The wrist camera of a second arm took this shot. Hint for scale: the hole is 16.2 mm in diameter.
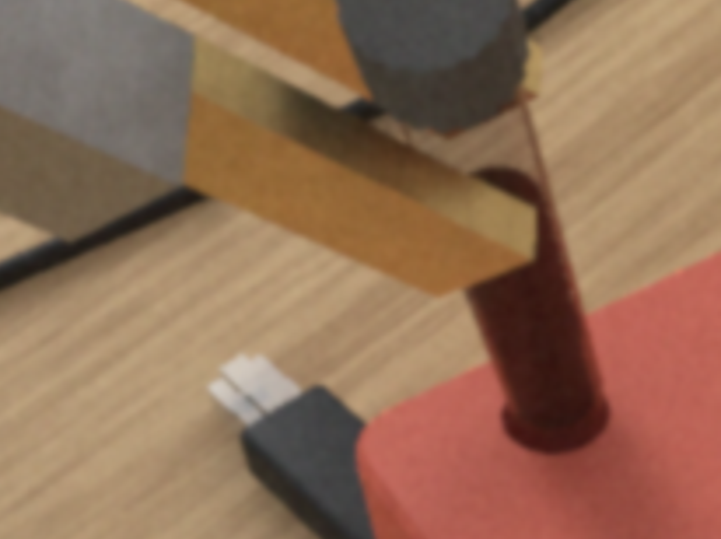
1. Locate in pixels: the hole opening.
[555, 413]
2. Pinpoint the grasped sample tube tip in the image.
[556, 395]
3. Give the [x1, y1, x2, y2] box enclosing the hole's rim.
[501, 374, 610, 454]
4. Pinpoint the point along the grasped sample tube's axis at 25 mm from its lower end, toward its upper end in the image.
[532, 322]
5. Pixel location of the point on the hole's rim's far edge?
[550, 374]
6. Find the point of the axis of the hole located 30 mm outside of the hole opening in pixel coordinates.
[535, 261]
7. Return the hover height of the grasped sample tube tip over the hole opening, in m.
0.0025
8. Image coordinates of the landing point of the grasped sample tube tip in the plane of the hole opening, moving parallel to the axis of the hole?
[557, 406]
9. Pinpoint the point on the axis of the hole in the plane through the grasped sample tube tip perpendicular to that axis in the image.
[554, 402]
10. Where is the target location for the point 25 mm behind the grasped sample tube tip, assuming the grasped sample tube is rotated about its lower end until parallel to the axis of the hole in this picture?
[539, 268]
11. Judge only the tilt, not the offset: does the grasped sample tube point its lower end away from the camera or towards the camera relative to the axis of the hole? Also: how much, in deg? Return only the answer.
20.3 degrees away
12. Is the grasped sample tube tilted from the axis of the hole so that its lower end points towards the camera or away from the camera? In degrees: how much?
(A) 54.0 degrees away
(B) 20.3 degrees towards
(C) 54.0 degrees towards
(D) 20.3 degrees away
D
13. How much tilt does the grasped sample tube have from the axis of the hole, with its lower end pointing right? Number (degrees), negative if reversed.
4.5
